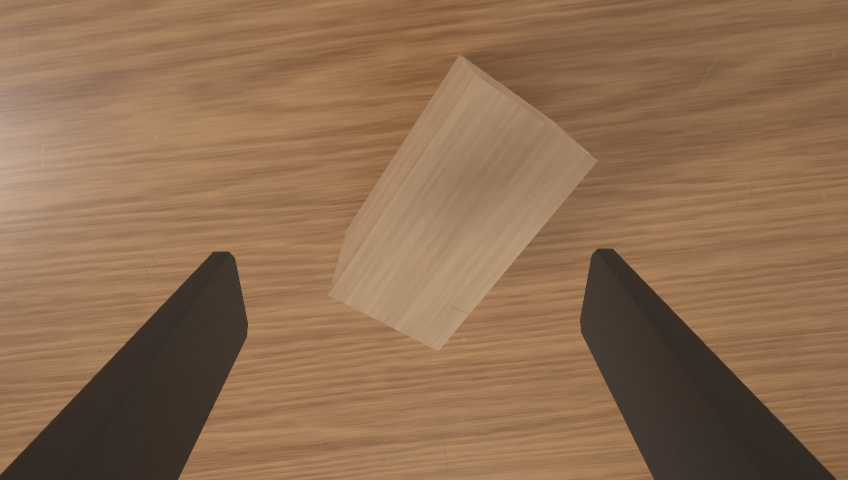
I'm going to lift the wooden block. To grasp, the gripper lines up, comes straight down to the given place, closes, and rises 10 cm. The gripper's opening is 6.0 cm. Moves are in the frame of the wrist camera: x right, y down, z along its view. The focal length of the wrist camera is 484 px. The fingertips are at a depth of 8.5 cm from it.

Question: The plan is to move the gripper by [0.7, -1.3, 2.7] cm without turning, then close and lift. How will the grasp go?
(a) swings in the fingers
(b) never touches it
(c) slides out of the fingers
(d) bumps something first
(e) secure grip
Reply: e
